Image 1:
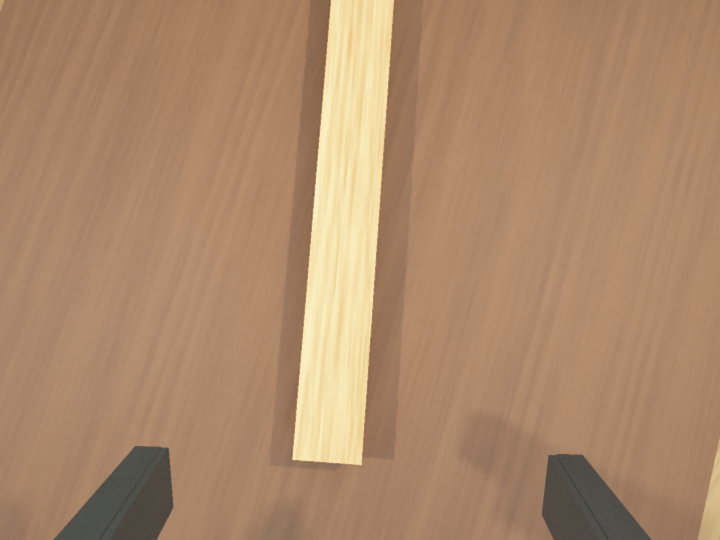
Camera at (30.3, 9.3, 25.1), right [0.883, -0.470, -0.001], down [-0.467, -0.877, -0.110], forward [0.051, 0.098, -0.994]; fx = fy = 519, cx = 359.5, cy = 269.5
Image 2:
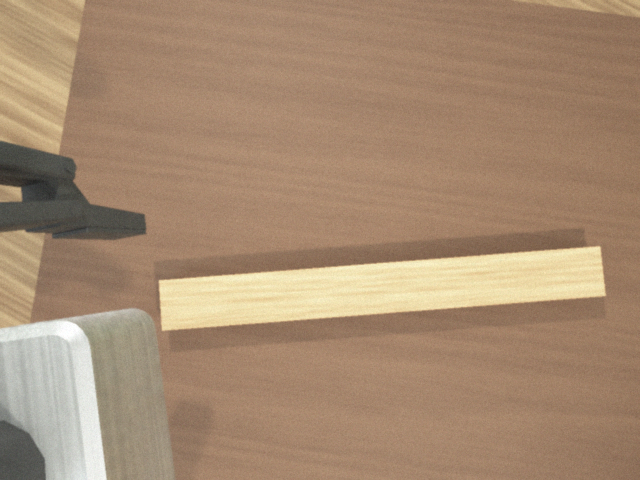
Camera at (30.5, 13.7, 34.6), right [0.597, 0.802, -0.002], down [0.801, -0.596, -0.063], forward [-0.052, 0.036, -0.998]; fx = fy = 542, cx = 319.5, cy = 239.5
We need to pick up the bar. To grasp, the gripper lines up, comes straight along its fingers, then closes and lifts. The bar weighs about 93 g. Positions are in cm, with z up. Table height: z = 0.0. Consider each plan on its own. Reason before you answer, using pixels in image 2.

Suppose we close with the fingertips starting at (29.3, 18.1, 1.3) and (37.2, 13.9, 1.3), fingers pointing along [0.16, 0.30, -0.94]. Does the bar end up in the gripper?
Open fingertips: (365, 215) and (389, 361)
Their height above the table: 1.3 cm
Way in: clear.
The fingers overlap it by 1.1 cm from their tips.
Width at the pads: 3.0 cm
Once gripped, the pads press on it about 5° from head-on.
Weight: about 93 g
Center of mass: (380, 287)
The pads can hold that.
Answer: Yes.

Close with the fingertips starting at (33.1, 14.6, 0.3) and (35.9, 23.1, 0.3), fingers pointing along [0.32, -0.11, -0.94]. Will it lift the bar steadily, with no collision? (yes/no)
Open fingertips: (357, 298) and (492, 254)
Their height above the table: 0.3 cm
Way in: a finger hits the bar at (338, 280).
Answer: no

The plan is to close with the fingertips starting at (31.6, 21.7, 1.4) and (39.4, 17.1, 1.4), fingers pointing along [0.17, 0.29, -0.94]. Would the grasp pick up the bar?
Open fingertips: (436, 210) and (453, 358)
Their height above the table: 1.4 cm
Way in: clear.
The fingers overlap it by 1.0 cm from their tips.
Width at the pads: 2.9 cm
Once gripped, the pads press on it head-on.
Weight: about 93 g
Center of mass: (380, 287)
The pads can hold that.
Answer: Yes
